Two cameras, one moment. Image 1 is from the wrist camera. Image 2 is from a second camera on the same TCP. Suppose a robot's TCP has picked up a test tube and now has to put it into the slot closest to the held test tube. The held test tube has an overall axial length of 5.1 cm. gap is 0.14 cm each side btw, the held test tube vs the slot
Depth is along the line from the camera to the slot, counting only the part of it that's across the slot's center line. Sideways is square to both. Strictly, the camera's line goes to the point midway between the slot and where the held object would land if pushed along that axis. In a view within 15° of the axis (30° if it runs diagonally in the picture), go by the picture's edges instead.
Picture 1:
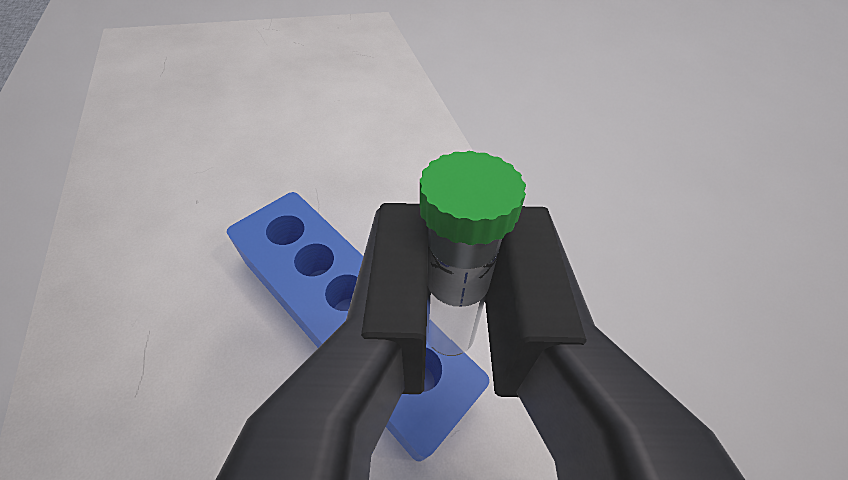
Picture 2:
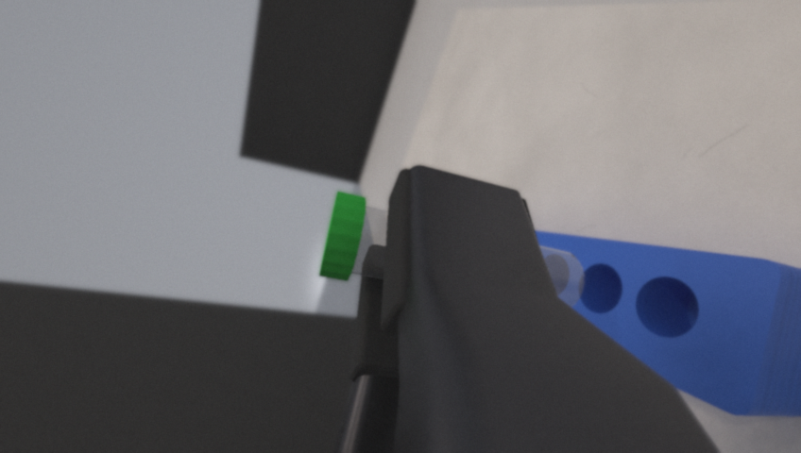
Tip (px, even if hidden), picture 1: [449, 333]
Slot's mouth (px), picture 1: [419, 368]
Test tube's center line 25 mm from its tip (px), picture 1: [457, 278]
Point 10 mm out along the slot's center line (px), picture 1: [422, 360]
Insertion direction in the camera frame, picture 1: [-0.09, 0.57, 0.82]
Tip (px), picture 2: [564, 282]
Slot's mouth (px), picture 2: [664, 306]
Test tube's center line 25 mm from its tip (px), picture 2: [456, 259]
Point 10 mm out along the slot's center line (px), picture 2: [638, 302]
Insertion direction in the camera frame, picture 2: [0.92, 0.18, 0.34]
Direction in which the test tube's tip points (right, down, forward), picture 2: [0.95, 0.21, 0.21]
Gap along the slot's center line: 39 mm
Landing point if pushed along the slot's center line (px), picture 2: [683, 302]
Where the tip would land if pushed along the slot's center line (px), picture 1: [432, 372]
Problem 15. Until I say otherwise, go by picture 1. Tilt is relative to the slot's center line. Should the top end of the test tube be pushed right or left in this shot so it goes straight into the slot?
Right.
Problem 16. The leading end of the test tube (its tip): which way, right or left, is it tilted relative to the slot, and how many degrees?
Right, 6.4°
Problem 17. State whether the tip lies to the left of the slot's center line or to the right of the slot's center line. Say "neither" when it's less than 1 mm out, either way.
Right
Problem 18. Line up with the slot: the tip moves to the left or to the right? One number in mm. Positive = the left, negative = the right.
5
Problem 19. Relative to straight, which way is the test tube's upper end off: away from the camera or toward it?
Its upper end is off away from the camera.
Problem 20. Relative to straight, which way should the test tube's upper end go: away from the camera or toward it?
Its upper end should go toward the camera.
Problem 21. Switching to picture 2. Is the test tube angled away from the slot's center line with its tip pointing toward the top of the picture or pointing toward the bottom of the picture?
Down
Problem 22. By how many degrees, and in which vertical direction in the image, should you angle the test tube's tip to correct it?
1.9° up
